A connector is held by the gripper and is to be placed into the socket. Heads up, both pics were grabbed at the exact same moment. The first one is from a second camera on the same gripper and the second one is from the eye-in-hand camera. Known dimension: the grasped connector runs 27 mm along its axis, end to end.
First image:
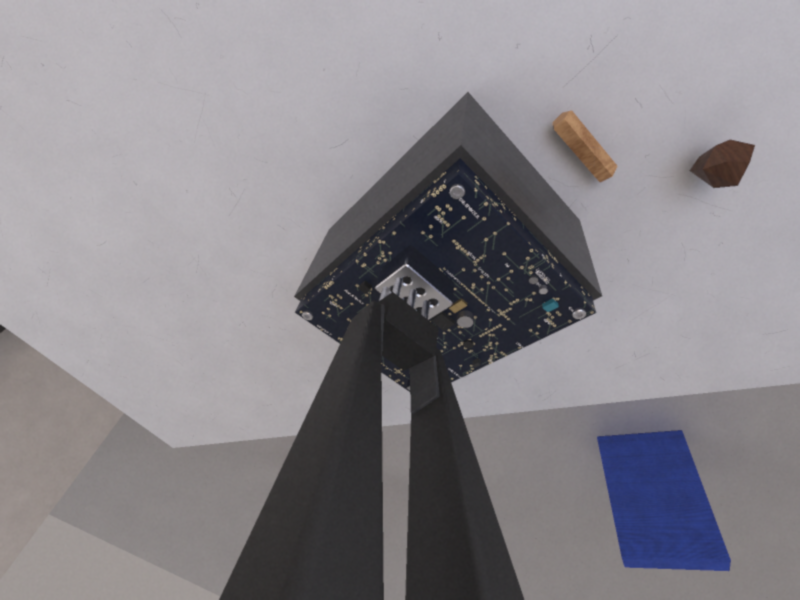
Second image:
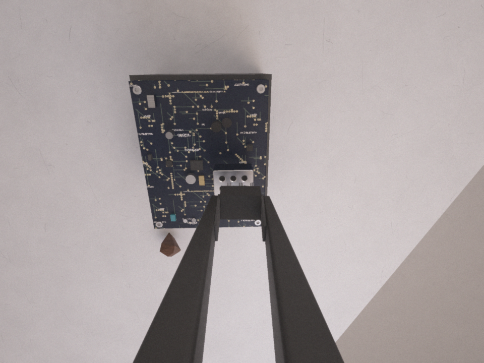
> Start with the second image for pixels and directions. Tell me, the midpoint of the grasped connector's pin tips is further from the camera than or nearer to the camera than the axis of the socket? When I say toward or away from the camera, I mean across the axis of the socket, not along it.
Further
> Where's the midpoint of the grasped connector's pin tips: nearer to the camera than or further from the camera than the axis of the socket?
Further
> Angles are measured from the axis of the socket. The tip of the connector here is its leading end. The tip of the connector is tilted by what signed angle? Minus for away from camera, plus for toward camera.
-2°
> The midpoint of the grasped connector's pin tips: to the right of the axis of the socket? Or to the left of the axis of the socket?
Right
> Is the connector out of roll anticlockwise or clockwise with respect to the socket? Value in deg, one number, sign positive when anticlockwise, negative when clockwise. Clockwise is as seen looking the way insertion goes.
-1
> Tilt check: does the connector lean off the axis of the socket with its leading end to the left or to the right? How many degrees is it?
Right, 1°
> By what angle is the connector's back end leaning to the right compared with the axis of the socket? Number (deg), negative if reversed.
-1
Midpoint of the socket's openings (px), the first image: (413, 296)
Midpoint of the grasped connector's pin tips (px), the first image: (406, 296)
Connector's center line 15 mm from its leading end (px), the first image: (400, 322)
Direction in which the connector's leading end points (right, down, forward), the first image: [0.16, -0.70, 0.70]
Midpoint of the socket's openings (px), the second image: (233, 183)
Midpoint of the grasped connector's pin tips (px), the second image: (240, 189)
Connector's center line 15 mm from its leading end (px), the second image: (240, 198)
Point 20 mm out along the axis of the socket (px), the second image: (233, 196)
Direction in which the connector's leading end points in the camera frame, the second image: [0.00, -0.37, 0.93]
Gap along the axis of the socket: 6 mm
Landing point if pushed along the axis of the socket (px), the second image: (240, 186)
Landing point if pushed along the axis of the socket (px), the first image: (408, 287)
